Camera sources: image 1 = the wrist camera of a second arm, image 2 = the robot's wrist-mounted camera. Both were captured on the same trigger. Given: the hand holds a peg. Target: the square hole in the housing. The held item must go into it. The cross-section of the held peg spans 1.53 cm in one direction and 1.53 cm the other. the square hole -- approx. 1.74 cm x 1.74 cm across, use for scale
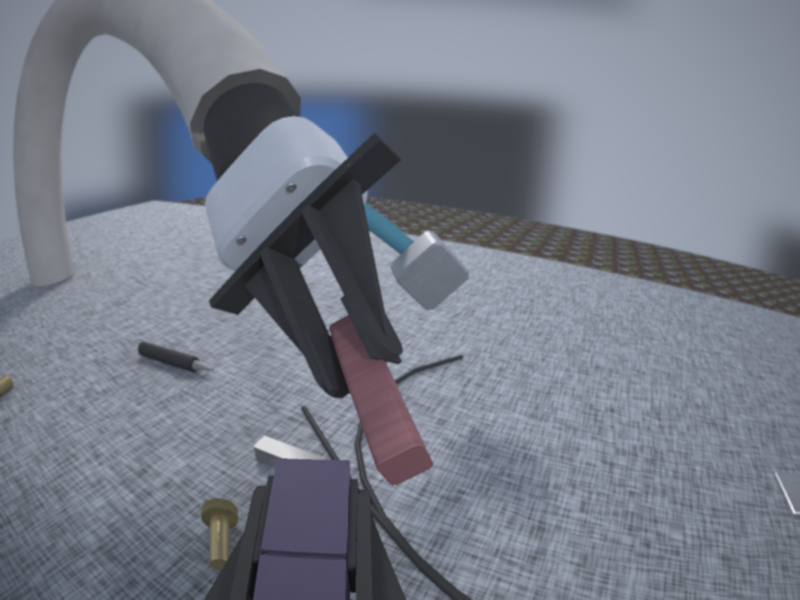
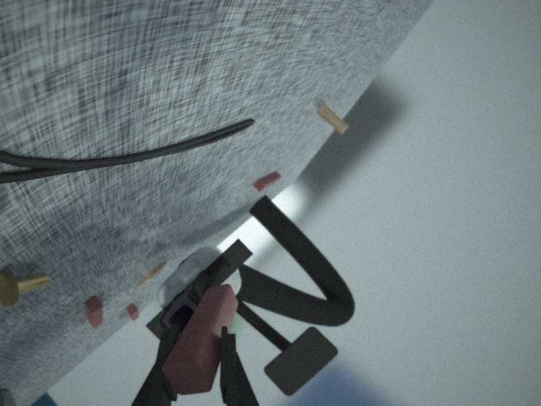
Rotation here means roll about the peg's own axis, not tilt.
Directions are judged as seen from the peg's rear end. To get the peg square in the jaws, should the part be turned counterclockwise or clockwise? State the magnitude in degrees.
21 degrees clockwise

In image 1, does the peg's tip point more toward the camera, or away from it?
toward
